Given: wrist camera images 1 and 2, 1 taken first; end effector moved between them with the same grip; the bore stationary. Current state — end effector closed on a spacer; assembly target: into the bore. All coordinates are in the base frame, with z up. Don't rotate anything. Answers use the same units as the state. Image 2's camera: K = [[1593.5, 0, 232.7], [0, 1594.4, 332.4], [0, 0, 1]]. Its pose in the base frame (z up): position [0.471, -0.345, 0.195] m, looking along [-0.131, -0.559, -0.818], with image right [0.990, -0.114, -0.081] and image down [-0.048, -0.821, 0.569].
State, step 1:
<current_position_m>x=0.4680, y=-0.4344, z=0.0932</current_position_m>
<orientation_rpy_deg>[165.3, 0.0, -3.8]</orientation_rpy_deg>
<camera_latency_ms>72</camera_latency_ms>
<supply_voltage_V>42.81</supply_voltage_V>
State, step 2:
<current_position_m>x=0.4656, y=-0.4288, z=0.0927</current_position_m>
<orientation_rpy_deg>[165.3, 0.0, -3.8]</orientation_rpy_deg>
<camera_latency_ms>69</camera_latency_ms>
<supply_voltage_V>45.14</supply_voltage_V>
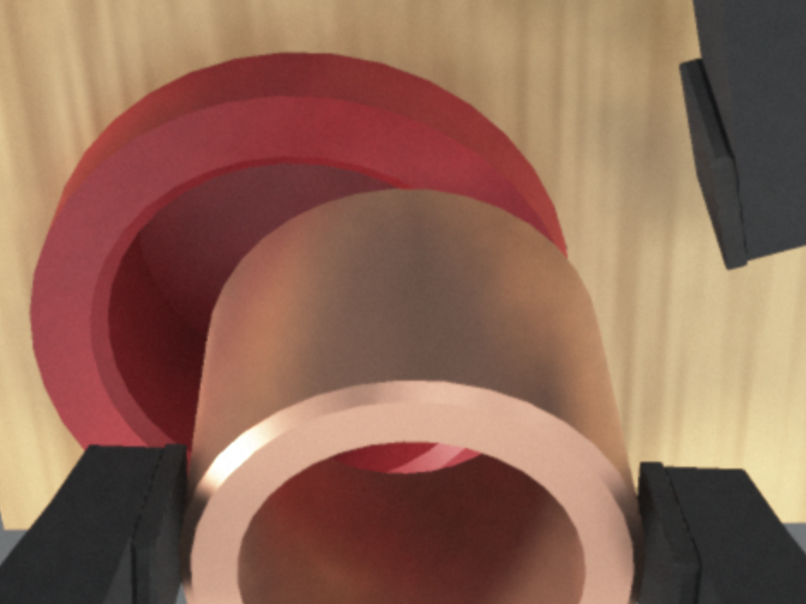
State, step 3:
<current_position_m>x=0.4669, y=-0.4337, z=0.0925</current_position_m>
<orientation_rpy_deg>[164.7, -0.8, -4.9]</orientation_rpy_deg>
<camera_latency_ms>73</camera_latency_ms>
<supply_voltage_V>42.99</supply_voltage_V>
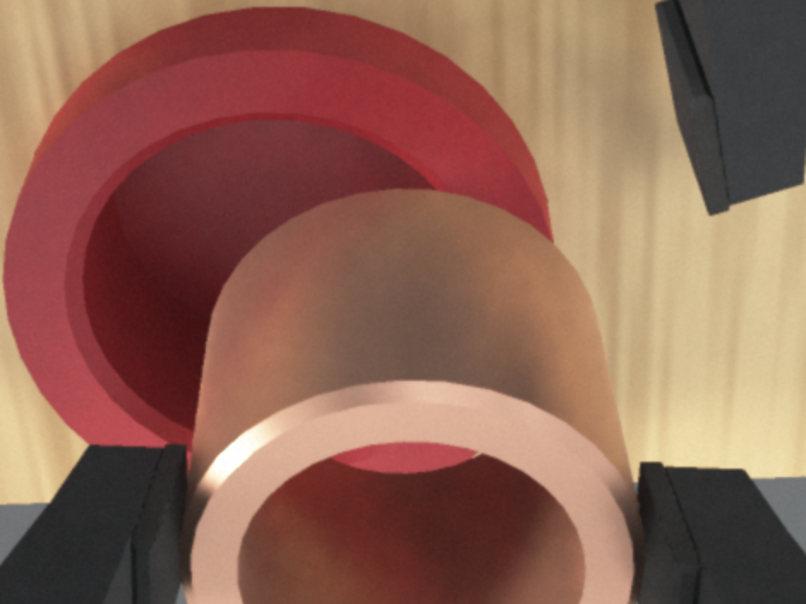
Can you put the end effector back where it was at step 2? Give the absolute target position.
x=0.4656, y=-0.4288, z=0.0927
